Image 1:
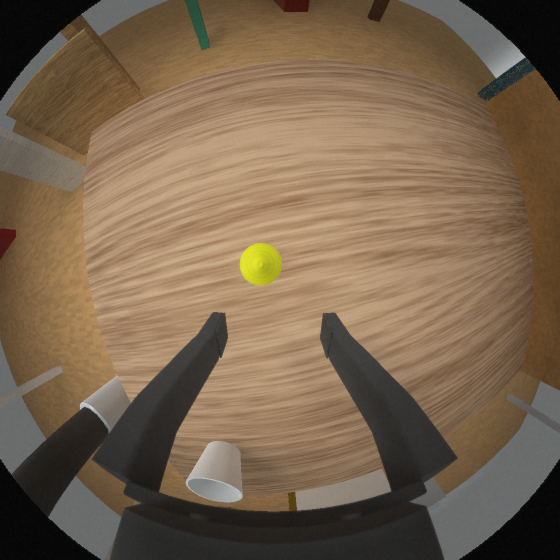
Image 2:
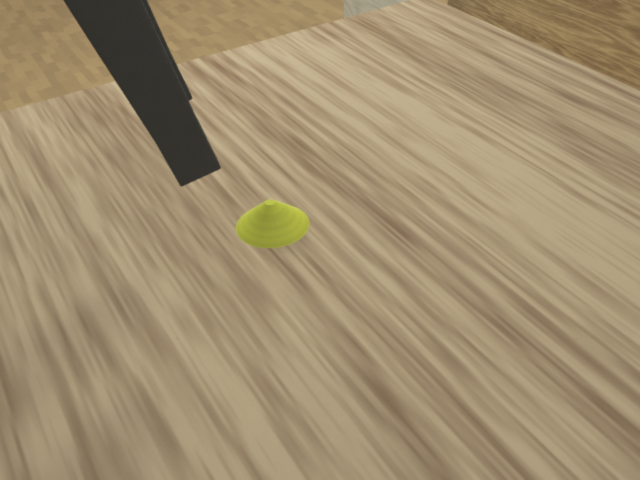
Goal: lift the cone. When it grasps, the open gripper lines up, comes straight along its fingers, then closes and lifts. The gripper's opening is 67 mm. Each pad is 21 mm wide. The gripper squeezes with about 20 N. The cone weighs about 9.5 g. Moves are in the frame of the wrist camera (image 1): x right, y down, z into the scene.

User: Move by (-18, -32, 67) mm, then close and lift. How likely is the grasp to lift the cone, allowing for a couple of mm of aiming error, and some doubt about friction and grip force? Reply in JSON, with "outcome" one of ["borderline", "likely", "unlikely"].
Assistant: {"outcome": "unlikely"}

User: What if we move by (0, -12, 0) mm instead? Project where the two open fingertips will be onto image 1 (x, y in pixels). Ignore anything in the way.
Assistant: (225, 309) and (321, 309)

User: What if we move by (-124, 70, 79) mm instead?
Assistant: (154, 358) and (201, 365)

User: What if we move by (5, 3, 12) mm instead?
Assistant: (236, 325) and (324, 325)
